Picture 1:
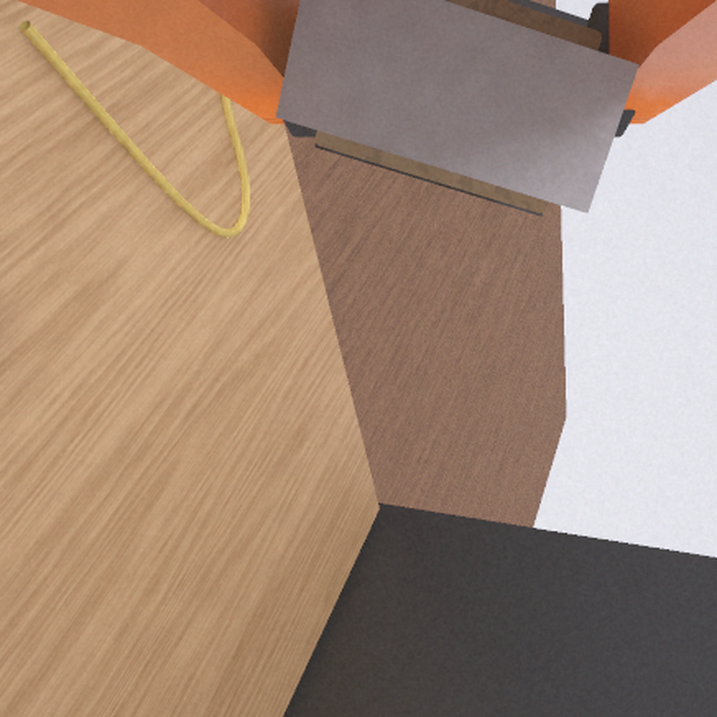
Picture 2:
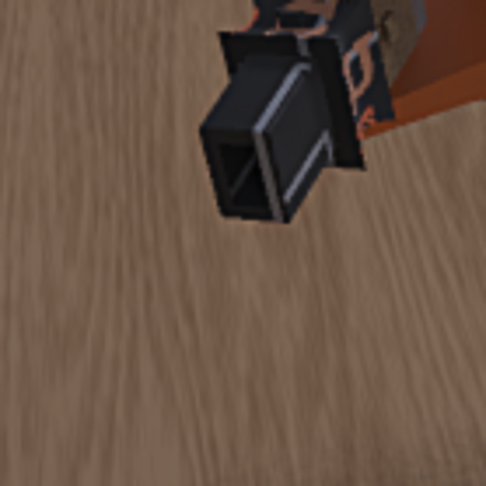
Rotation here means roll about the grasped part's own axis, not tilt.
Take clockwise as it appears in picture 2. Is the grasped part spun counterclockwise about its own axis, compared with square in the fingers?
Yes

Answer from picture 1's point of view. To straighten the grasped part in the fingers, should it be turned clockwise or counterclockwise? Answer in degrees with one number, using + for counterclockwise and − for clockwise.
17

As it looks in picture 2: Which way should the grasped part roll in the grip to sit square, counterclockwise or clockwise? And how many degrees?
17° clockwise
